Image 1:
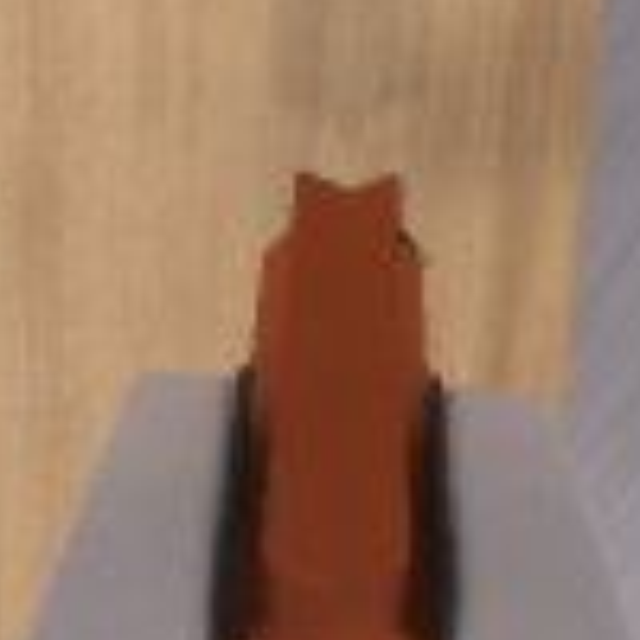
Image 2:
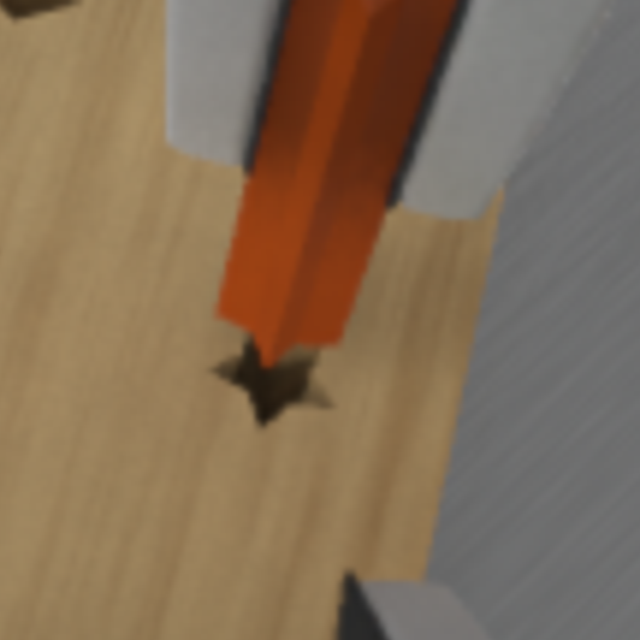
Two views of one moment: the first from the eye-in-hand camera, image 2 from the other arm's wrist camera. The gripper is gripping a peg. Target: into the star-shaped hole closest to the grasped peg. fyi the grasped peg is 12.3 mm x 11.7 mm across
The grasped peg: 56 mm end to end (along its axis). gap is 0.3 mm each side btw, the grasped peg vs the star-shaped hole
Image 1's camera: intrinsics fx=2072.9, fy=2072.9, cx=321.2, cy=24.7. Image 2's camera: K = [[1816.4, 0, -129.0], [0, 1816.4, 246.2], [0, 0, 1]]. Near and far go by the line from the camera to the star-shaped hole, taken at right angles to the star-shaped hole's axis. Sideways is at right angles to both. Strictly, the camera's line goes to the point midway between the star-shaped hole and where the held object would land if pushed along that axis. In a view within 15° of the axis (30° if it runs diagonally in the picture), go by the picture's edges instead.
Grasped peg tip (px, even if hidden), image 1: (342,230)
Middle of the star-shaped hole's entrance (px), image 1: (355,238)
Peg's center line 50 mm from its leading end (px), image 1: (333,578)
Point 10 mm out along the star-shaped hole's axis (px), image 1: (360,290)
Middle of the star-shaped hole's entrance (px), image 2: (276,371)
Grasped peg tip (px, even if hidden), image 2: (279,317)
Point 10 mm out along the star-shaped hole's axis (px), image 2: (294,326)
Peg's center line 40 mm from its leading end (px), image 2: (348,79)
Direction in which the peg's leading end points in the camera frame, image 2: [0.05, 0.51, 0.86]
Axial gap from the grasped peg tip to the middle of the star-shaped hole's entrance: 5.6 mm
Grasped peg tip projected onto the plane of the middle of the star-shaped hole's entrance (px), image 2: (269,342)
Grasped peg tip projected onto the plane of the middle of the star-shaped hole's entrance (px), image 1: (340,203)

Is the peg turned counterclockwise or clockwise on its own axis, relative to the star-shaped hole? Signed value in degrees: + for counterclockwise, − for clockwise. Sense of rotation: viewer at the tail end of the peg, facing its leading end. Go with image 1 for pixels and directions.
0

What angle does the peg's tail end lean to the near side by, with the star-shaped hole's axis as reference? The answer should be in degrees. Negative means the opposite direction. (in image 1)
+1

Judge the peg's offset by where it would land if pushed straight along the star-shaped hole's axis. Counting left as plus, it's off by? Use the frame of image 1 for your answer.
0.9 mm

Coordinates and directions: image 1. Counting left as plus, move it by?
-0.9 mm

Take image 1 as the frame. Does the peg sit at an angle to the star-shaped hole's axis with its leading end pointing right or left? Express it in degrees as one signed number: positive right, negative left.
+3
